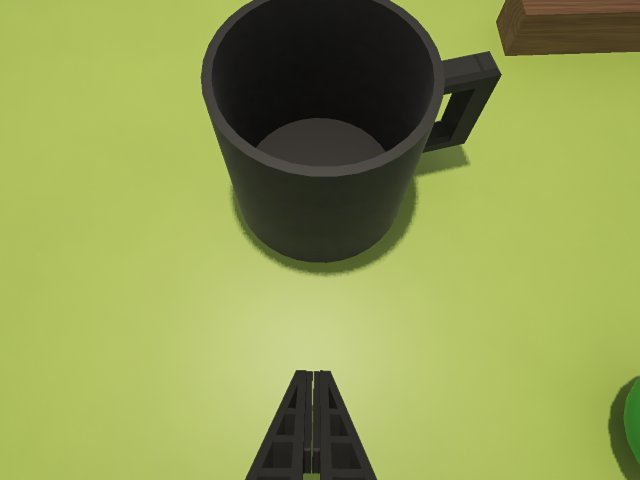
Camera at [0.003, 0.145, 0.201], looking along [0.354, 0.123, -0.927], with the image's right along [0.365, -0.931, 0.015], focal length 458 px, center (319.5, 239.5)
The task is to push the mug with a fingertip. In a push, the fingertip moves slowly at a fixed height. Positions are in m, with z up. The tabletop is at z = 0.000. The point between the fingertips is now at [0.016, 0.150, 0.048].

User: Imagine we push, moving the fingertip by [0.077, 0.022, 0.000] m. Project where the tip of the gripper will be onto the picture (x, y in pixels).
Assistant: [332, 165]

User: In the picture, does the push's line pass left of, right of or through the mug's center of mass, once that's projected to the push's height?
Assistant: Through it

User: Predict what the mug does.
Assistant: It slides along with almost no turn.

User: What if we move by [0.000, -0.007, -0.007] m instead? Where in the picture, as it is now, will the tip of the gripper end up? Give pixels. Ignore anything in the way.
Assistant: [333, 390]

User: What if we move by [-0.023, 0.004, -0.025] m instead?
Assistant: [278, 446]

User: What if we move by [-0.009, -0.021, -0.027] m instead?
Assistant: [356, 432]

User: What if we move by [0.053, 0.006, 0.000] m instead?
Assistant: [351, 232]

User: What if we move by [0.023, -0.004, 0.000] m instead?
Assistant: [350, 319]

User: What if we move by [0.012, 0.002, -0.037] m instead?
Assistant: [318, 359]
